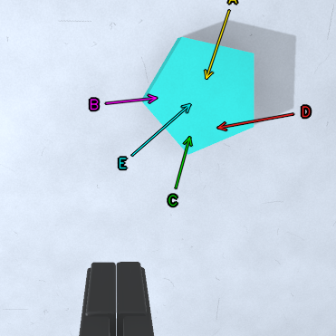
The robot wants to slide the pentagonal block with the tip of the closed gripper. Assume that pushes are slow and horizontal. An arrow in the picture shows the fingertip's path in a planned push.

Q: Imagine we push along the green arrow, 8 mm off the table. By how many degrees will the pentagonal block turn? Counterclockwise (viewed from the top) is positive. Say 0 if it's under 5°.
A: 0
